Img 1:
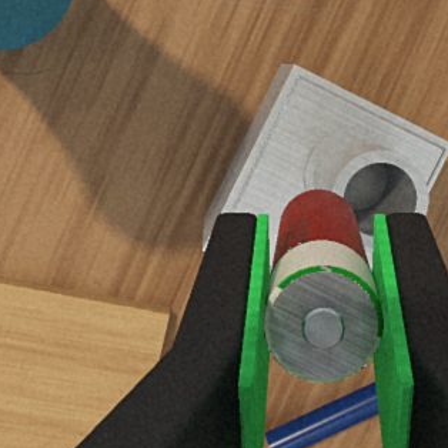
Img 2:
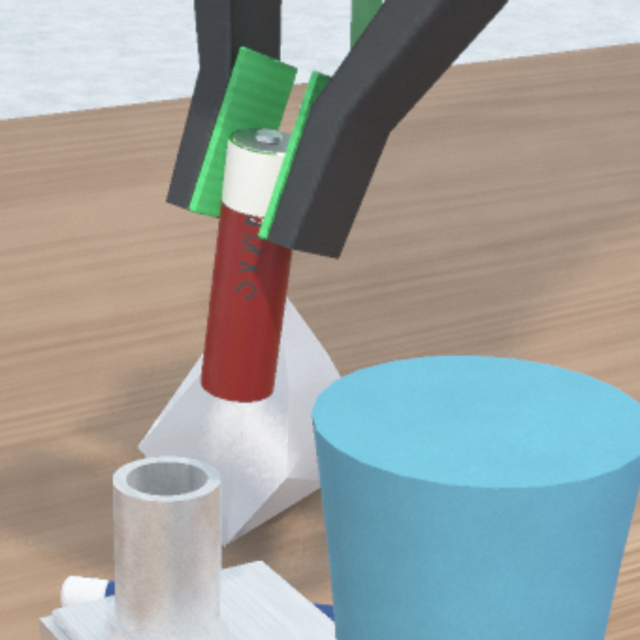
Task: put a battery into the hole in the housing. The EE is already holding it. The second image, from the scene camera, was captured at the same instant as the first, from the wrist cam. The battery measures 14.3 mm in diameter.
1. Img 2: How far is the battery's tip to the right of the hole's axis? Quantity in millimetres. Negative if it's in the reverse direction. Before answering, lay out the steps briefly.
Leading end at (236, 387), hole at (166, 478)
Gap along the axis ≈ 23.9 mm
Pushed straight in, it lands at (236, 499)
Its miss has a component of 69.2 px to the right
Scale that way ≈ 5.02 px/mm
Offset = 69.2 / 5.02 = 13.8 mm
Final answer: 13.8
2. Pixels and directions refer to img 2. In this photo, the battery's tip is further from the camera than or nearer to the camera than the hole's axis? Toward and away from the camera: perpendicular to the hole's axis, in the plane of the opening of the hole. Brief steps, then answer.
Img 2: leading end at (236, 387), hole at (166, 478)
Img 1: leading end at (318, 227), hole at (380, 199)
Let g be the gap along the axis, d the offset away from img 2's camera, and s the offset to the right in img 2
s ≈ 13.8 mm
In img 2 it looks 17.4 mm out along the axis: 0.91 g + 0.42 d - 0.01 s = 17.4
In img 1 it looks -5.6 mm out along the axis: 0.28 g + 0.93 d - 0.22 s = -5.6
Solving: g = 23.9 mm, d = -9.9 mm
Final answer: Nearer
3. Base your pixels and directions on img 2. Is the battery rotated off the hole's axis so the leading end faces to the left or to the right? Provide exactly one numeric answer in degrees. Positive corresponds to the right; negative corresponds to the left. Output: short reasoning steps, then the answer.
Leading end at (236, 387)
50 mm back along its center line: (268, 140)
If it were straight, that would be at (238, 132)
The difference has a component of 29.4 px to the right
At about 5.51 px/mm, that's 29.4 / 5.51 = 5.3 mm
Its back end leans asin(5.3 / 50) = 6° that way, so its leading end points to the left
Final answer: -6
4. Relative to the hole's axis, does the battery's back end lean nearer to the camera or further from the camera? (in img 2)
Nearer
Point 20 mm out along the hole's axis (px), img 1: (403, 218)
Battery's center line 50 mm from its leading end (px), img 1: (323, 325)
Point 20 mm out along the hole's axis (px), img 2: (165, 386)
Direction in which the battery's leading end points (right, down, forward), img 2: [-0.14, 0.88, 0.45]
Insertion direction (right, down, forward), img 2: [-0.03, 0.92, 0.40]
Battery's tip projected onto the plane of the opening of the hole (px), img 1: (303, 202)
